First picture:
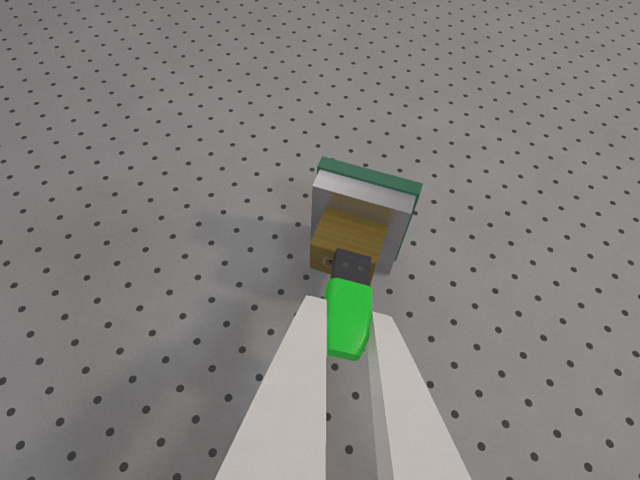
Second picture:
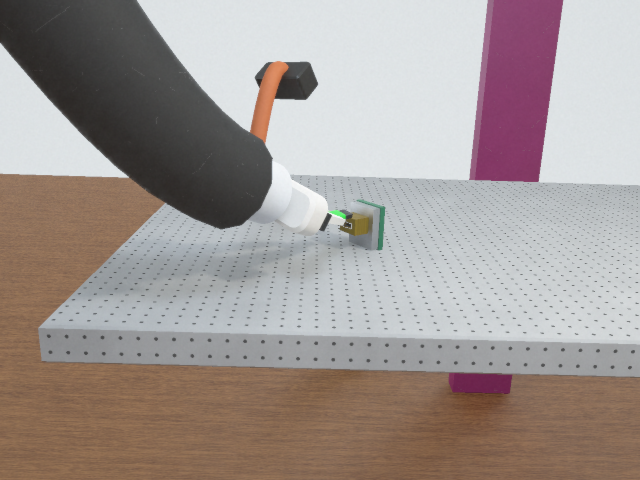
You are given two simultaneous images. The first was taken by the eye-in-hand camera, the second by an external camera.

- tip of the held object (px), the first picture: (352, 255)
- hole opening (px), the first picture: (340, 266)
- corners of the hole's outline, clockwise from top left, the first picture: (324, 257), (358, 267), (356, 275), (324, 264)
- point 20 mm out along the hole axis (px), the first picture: (323, 314)
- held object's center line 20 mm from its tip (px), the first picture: (346, 309)
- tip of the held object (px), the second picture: (348, 213)
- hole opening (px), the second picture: (347, 225)
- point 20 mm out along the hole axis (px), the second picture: (331, 227)
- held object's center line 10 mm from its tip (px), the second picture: (341, 215)
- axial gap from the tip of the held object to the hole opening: 2.4 mm
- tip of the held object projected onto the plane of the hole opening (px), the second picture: (350, 213)
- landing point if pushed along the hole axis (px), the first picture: (354, 249)

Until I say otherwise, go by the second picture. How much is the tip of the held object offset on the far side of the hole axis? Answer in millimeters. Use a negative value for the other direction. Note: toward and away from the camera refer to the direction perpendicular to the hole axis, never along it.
-7.7

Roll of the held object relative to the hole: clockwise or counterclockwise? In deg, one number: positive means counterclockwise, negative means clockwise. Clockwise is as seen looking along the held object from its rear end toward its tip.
-13

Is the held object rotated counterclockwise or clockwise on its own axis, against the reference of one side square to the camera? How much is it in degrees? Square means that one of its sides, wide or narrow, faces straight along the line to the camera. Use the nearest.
Hard to tell from this view: probably between 40° clockwise and 7° clockwise. A closer look or another angle would help.

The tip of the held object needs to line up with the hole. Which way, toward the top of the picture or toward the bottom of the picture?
down

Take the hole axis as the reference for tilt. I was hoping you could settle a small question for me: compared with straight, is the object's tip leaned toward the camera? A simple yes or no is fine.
No
